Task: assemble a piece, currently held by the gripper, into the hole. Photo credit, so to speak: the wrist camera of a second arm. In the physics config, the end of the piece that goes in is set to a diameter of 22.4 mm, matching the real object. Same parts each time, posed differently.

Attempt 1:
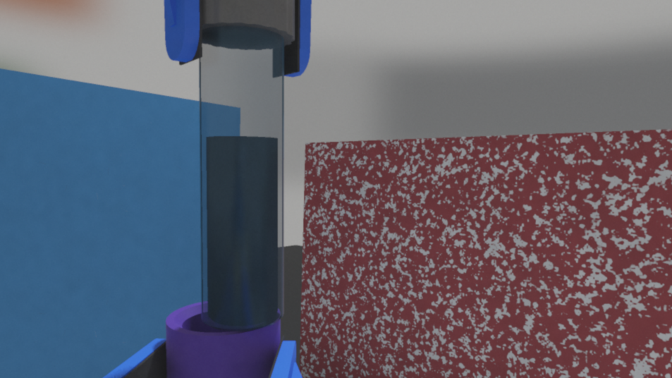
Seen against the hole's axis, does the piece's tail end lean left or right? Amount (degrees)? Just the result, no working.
0°

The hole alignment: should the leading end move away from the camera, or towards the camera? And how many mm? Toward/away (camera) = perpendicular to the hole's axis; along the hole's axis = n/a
Away, 4.2 mm
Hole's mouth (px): (224, 315)
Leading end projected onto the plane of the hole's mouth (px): (243, 318)
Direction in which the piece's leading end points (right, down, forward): [-0.01, 1.00, 0.06]

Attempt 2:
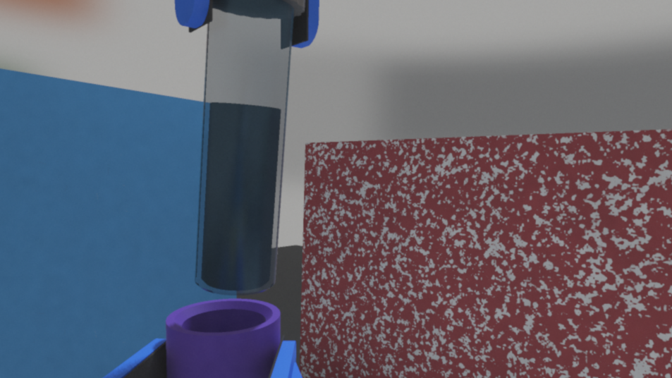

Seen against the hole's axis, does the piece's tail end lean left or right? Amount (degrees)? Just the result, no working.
Right, 4°
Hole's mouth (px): (224, 315)
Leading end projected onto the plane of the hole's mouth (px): (235, 314)
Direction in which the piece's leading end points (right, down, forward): [-0.08, 0.99, 0.11]

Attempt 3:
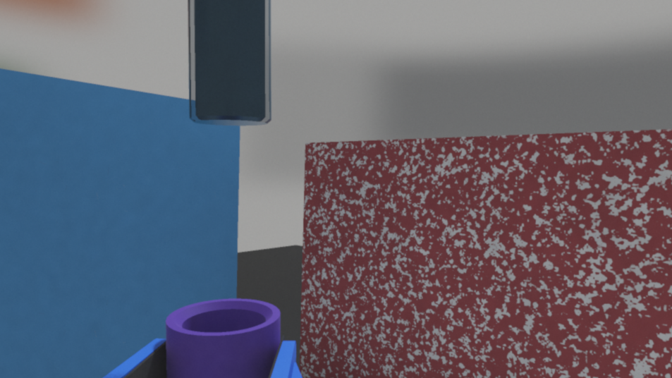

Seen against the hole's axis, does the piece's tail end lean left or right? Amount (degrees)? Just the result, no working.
0°

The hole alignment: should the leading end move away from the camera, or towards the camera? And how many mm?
Towards, 1.2 mm
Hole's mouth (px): (224, 315)
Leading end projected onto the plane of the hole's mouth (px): (232, 313)
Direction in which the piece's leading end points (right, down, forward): [-0.01, 1.00, 0.06]

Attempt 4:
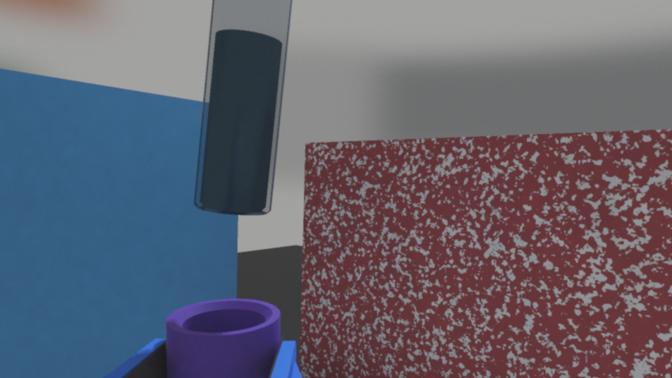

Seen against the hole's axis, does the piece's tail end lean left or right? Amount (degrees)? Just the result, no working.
Right, 6°

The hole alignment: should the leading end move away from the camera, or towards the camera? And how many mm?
Towards, 6.3 mm
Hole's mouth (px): (224, 315)
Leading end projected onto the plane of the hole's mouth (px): (233, 307)
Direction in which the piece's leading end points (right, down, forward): [-0.11, 0.99, 0.06]

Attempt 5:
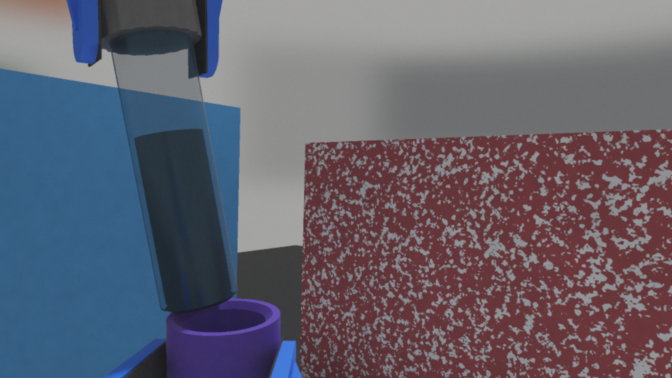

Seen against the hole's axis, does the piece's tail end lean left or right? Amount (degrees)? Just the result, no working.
Left, 9°

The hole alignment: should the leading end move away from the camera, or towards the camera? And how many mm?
Towards, 7.9 mm
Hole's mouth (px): (224, 315)
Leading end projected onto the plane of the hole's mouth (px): (200, 308)
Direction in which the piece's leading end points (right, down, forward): [0.16, 0.98, 0.06]

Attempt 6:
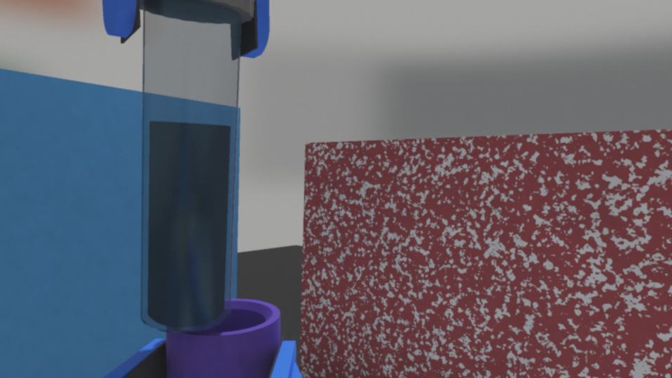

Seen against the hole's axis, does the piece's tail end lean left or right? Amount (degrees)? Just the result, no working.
Right, 2°

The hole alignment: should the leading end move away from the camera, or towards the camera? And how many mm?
Away, 8.1 mm
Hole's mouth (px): (224, 315)
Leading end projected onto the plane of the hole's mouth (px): (186, 328)
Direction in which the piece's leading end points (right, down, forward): [-0.07, 0.99, 0.14]

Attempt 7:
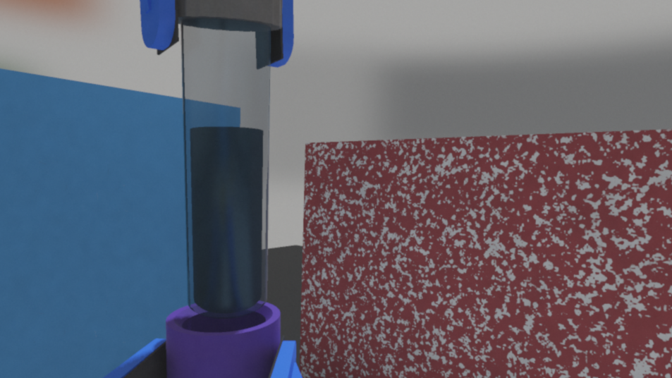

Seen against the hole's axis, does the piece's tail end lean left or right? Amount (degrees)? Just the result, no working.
0°

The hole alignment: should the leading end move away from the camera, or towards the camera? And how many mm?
Towards, 2.8 mm
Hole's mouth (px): (224, 315)
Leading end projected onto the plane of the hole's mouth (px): (228, 311)
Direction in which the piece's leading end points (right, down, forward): [-0.04, 0.98, 0.21]
